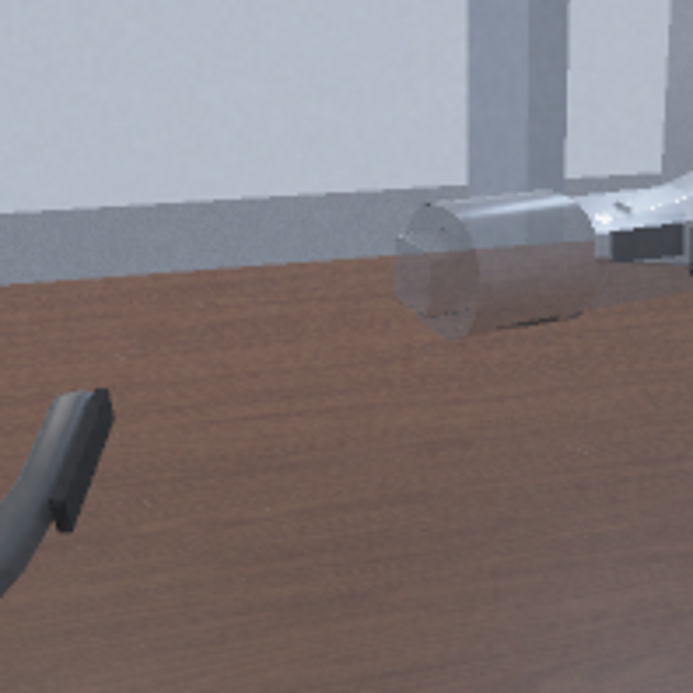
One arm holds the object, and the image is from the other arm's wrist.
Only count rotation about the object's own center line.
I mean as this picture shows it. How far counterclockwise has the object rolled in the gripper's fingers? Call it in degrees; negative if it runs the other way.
-13
